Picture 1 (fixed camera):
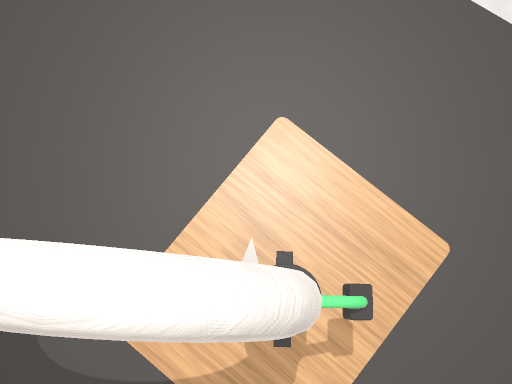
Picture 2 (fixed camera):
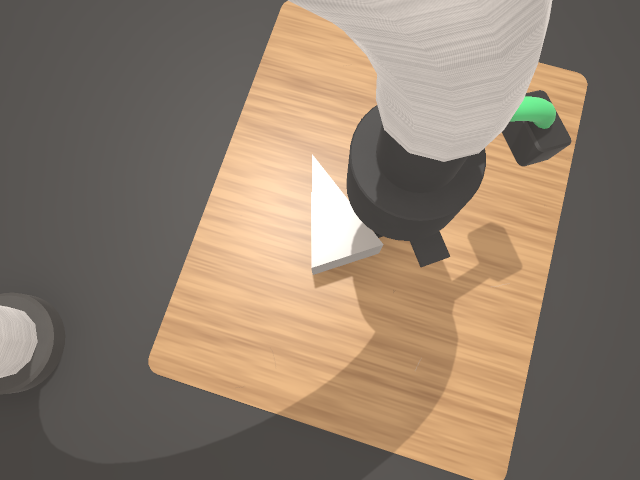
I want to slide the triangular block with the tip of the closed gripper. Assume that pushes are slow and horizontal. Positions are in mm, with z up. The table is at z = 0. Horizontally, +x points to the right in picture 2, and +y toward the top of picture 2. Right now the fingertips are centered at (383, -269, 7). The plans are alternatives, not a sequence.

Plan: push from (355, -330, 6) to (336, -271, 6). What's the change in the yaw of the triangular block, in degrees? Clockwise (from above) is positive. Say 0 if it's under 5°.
0

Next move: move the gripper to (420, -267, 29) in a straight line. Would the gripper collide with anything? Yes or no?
No

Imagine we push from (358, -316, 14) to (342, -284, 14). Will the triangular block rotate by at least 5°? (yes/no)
no

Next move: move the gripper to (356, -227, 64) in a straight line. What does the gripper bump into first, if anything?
Nothing

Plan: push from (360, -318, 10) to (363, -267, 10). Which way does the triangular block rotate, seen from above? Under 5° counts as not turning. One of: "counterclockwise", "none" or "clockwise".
counterclockwise

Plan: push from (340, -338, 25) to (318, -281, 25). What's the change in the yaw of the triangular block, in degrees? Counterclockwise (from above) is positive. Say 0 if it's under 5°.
-18

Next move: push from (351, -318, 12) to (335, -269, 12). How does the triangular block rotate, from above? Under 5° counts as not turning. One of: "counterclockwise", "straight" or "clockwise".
straight

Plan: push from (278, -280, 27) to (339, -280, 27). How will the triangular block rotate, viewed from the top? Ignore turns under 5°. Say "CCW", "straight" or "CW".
CCW

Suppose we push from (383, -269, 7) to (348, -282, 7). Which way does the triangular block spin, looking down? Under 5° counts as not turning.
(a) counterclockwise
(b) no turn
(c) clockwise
c
